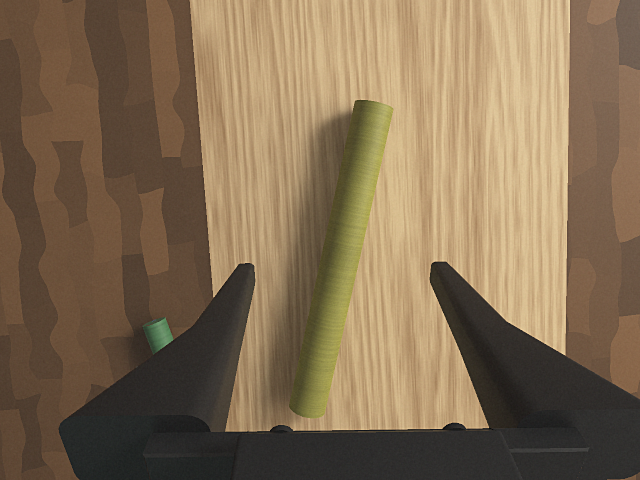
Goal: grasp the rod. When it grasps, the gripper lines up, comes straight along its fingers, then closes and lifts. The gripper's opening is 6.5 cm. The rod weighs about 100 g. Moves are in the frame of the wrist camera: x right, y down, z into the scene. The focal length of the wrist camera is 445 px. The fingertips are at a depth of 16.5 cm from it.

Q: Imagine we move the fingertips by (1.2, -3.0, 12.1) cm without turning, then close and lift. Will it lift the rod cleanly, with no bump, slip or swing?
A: No

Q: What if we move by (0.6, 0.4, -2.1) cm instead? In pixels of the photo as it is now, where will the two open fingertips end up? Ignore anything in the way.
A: (262, 291) and (463, 289)

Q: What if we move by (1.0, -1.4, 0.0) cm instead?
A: (281, 234) and (457, 232)

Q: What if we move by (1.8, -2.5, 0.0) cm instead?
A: (302, 204) and (477, 203)

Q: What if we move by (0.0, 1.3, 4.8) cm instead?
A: (269, 292) and (405, 290)
